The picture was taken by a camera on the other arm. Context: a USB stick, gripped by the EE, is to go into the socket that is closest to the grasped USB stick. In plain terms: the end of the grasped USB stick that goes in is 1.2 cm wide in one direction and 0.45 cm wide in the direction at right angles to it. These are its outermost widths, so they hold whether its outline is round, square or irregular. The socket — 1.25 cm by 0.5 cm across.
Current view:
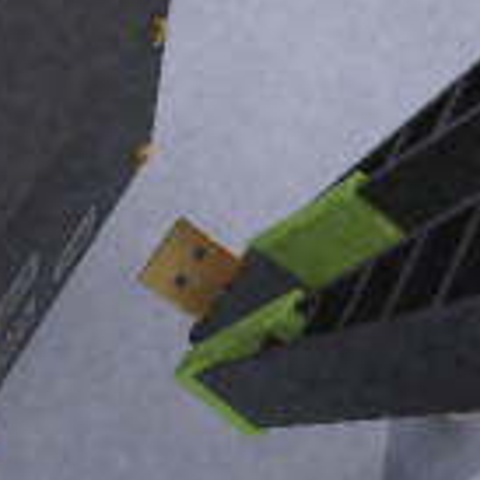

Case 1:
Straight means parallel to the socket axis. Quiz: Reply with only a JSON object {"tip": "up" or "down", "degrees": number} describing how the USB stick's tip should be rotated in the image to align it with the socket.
{"tip": "down", "degrees": 11}
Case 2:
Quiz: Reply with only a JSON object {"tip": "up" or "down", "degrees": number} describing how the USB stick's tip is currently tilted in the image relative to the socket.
{"tip": "up", "degrees": 11}
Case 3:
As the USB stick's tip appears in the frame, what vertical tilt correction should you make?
Tip tilted down
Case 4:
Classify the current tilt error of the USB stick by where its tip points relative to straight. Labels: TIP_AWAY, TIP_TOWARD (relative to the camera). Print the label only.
TIP_TOWARD
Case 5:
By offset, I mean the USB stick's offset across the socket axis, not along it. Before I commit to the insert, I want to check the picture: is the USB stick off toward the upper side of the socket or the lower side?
It's off toward the upper side in the picture.
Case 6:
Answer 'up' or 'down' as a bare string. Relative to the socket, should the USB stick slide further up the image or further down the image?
down
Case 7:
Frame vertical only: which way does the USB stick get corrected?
Toward the bottom
